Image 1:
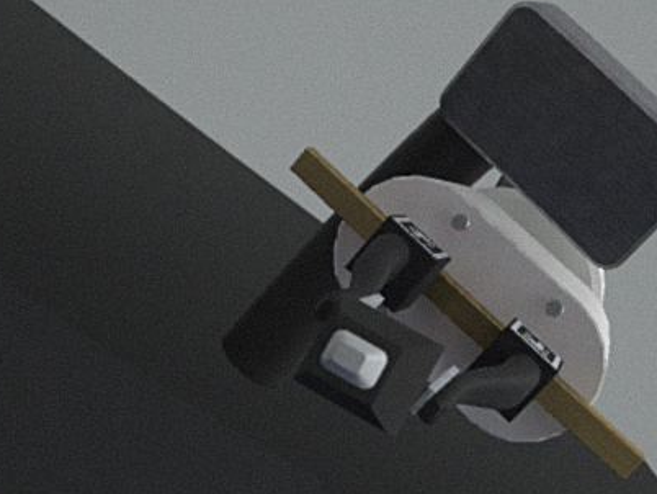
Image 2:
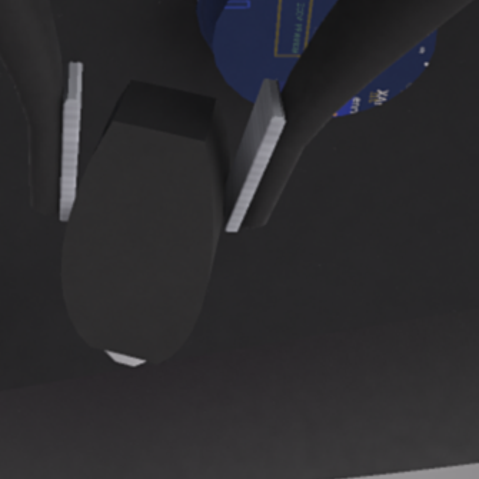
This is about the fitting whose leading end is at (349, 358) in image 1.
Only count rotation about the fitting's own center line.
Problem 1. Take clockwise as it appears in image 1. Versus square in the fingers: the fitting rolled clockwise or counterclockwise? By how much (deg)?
counterclockwise, 15 degrees
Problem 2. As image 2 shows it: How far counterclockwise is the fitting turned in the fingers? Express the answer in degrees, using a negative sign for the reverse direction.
-15
